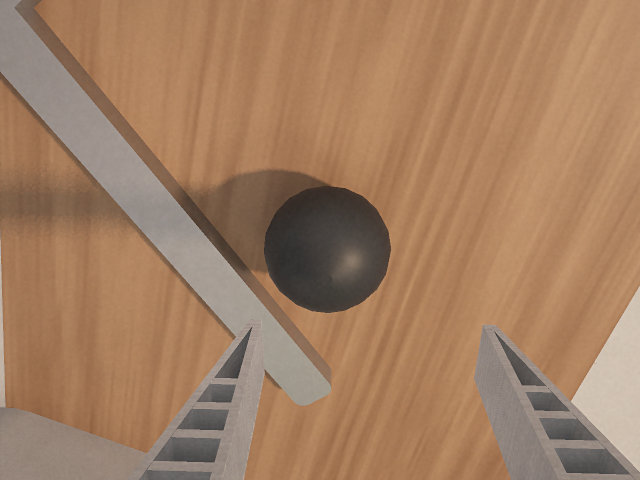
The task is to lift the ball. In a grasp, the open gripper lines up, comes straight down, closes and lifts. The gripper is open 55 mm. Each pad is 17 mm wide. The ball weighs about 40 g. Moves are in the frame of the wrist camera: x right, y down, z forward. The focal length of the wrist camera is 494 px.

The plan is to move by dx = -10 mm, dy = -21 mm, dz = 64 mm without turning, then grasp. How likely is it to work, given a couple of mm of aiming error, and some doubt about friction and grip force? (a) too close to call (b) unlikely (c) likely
a

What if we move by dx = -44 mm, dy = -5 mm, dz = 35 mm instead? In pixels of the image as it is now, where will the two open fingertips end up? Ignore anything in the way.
[141, 310] and [308, 313]

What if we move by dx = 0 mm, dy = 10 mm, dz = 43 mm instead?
[277, 349] and [438, 353]

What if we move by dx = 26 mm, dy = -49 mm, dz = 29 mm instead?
[354, 172] and [529, 174]

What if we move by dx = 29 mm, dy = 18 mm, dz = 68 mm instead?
[356, 354] and [496, 357]

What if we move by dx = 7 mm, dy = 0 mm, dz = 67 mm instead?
[301, 309] and [441, 312]

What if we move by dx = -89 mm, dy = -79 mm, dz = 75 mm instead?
[67, 116] and [200, 117]
